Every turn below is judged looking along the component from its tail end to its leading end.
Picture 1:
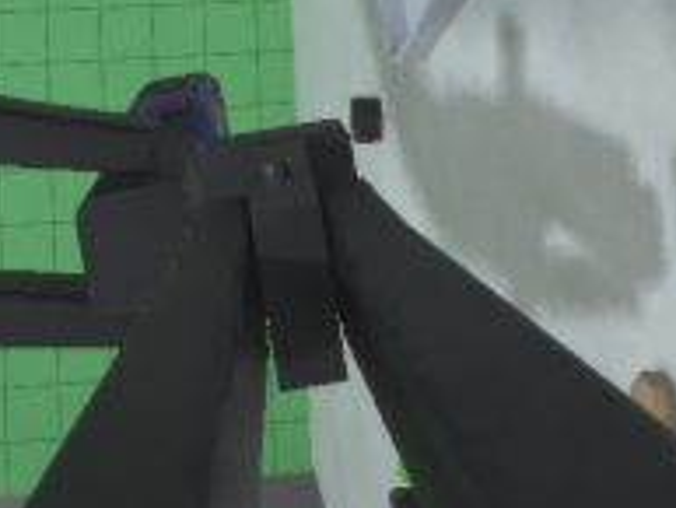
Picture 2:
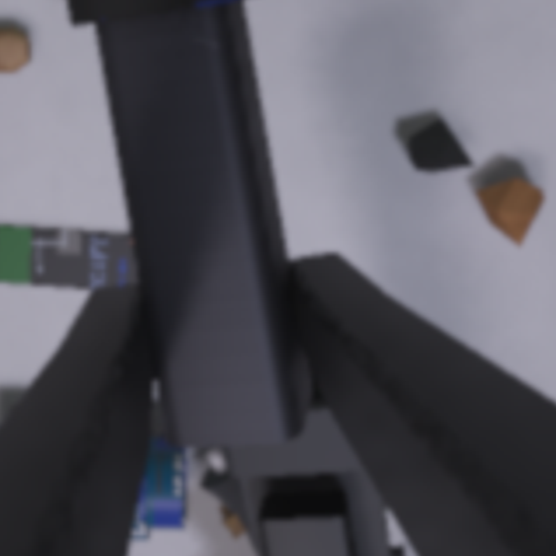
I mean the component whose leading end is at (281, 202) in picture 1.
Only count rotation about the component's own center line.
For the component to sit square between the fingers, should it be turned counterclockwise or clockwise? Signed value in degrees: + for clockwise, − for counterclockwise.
0.0
